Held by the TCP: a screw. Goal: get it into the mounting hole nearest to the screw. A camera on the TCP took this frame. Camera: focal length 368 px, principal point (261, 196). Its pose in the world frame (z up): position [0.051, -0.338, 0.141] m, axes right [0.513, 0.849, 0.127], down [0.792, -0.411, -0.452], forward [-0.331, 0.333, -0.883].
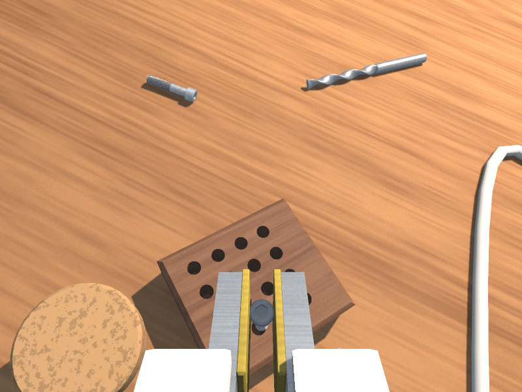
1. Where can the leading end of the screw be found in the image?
(261, 324)

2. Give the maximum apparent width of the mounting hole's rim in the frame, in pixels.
15 px

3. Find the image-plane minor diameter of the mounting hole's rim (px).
14 px

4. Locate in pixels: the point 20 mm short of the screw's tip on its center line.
(261, 314)

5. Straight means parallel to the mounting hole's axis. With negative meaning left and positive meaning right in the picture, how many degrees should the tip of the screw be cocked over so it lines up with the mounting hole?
-7°

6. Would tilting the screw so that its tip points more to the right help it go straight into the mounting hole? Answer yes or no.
no

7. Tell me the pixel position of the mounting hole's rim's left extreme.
(251, 327)

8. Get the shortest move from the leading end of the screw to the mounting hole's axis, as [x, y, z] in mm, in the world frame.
[0.0, 0.1, 0.0]

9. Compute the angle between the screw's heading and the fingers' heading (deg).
60°

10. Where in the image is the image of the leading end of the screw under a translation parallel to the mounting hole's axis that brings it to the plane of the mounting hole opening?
(258, 327)

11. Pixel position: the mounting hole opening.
(258, 327)

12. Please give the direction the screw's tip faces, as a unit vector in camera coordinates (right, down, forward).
[0.00, 0.44, 0.90]

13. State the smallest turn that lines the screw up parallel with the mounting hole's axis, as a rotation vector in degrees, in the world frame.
[-7, 3, 0]

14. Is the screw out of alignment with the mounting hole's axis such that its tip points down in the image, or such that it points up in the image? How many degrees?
up, 1°
